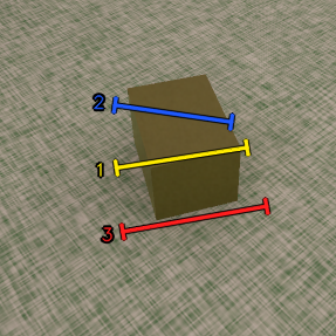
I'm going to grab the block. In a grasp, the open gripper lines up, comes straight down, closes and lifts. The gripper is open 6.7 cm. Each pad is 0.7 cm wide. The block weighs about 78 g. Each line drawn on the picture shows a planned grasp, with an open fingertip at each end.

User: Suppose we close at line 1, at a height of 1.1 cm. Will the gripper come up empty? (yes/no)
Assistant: no
